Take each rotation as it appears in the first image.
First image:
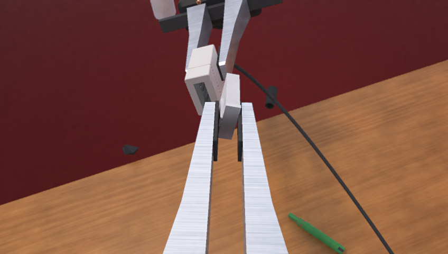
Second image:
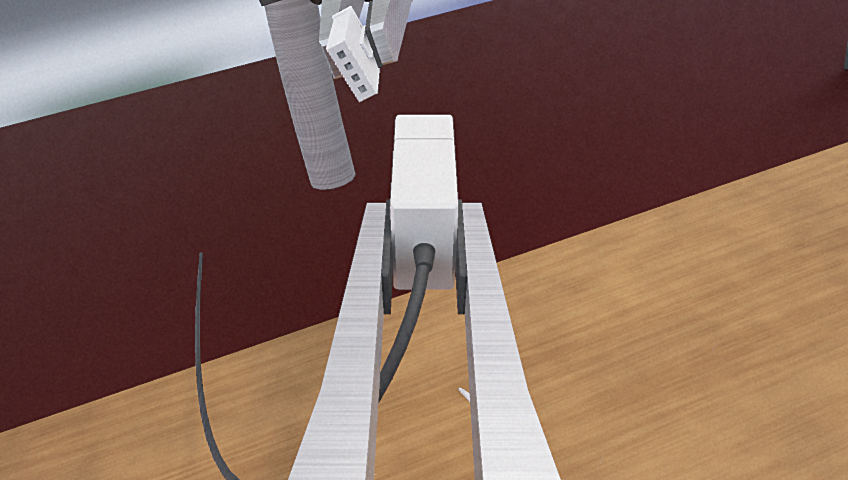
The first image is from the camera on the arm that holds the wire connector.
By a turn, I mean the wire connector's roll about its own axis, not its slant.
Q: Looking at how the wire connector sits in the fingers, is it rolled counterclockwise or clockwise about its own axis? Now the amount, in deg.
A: 11 degrees clockwise
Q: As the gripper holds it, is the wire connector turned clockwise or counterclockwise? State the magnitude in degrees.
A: 11 degrees clockwise
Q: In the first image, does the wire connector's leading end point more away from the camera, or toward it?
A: Away
